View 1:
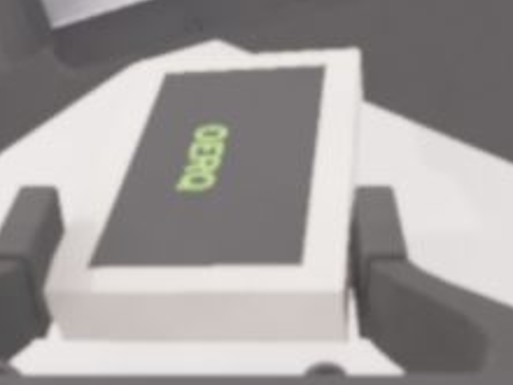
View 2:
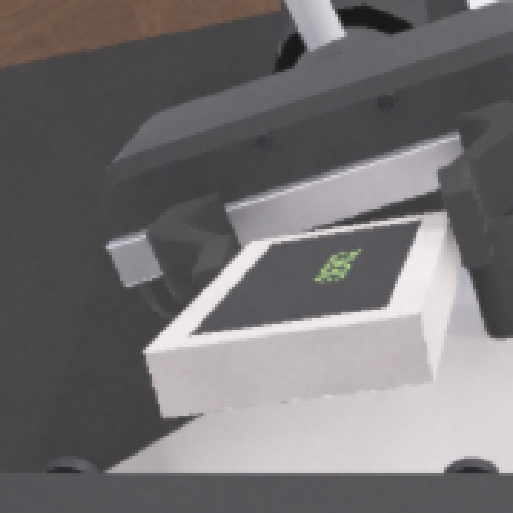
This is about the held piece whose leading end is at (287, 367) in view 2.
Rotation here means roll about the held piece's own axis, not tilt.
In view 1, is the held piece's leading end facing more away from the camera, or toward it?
Away

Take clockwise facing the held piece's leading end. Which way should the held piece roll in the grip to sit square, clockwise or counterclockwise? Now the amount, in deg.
Counterclockwise, 7.0°

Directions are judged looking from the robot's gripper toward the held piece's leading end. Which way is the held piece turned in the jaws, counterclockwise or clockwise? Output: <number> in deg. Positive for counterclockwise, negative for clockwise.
+7.0
